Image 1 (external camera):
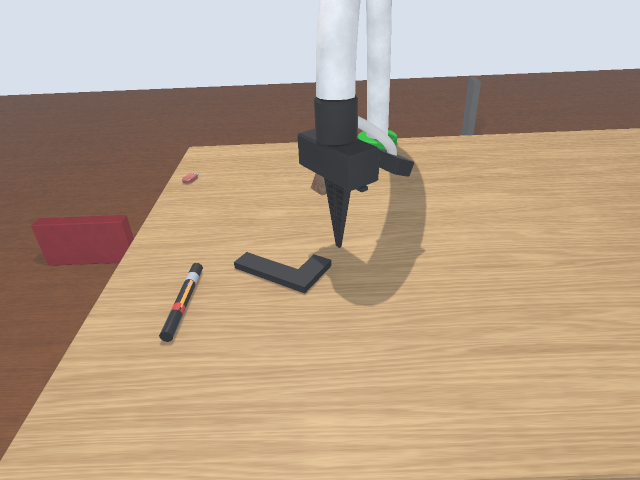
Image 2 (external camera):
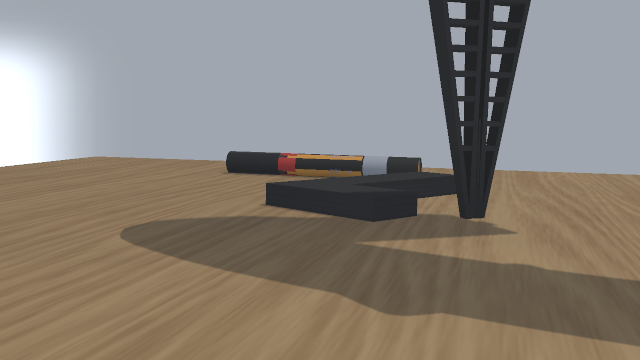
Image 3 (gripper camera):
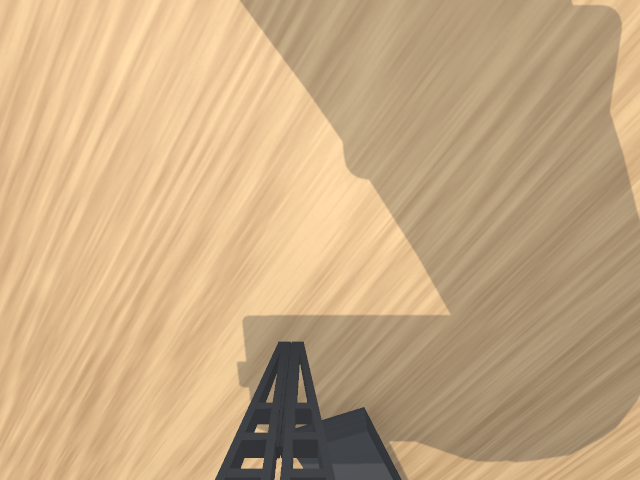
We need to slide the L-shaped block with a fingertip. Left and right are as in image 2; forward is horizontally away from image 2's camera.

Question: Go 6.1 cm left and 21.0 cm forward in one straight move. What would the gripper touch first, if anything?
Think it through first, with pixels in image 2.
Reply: Path of the gripper's tip: [472, 217] to [319, 171]
Height above the table: 0.6 cm to 0.6 cm
After 4.3 cm, a finger hits the L-shaped block at [414, 192].
Answer: The L-shaped block
